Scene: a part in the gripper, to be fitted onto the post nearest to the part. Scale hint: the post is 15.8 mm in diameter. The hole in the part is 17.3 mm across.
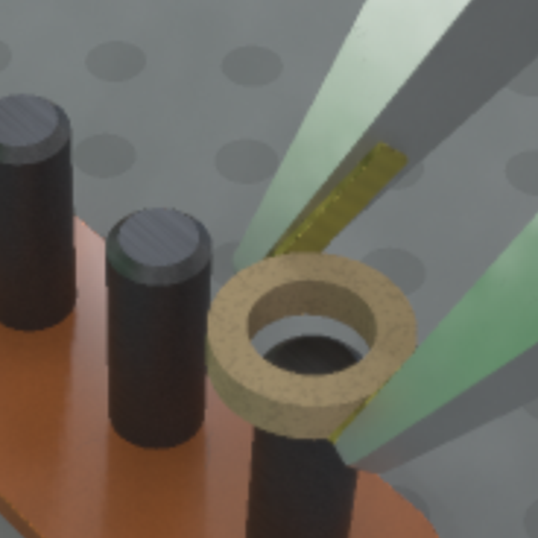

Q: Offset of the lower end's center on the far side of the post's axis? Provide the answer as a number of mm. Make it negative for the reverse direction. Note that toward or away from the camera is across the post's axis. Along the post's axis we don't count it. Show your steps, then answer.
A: Lower end at (308, 361), post at (315, 368)
Gap along the axis ≈ 3.5 mm
Pushed straight on, it lands at (306, 378)
Its miss has a component of 10.9 px nearer to the camera
Scale that way ≈ 5.51 px/mm
Offset = 10.9 / 5.51 = 2.0 mm
=> -2.0

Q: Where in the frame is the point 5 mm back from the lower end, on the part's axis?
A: (310, 337)

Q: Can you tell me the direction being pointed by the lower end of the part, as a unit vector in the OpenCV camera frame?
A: [0.07, 0.62, 0.78]

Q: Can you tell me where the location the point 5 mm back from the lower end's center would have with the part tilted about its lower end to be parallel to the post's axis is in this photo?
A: (311, 337)

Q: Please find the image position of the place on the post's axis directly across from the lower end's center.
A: (317, 351)
